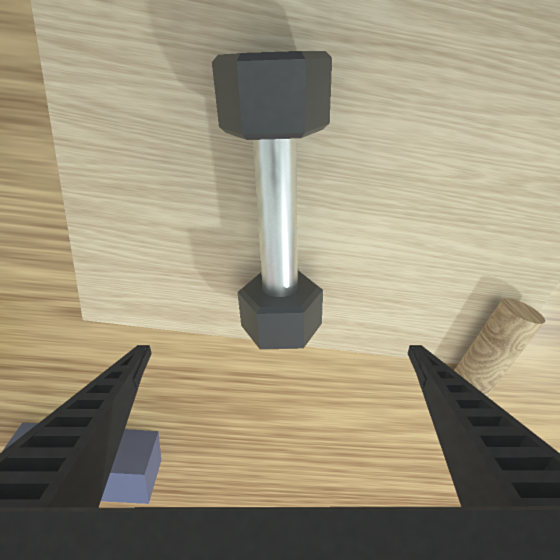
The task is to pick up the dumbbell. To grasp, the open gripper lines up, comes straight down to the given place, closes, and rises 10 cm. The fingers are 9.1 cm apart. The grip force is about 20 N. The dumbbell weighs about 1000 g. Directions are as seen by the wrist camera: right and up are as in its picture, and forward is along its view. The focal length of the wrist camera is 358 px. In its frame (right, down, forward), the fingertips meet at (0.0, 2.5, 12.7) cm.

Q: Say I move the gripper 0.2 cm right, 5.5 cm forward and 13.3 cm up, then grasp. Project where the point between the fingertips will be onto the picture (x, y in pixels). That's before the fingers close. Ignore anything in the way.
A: (284, 66)

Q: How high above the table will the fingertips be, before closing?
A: 2.1 cm

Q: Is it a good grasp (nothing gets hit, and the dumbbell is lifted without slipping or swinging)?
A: No.

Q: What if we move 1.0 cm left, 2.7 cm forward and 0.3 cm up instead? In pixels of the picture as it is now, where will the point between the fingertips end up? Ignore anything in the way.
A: (255, 330)

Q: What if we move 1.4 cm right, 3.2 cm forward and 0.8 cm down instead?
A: (311, 354)

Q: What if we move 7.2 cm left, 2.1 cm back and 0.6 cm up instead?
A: (36, 341)
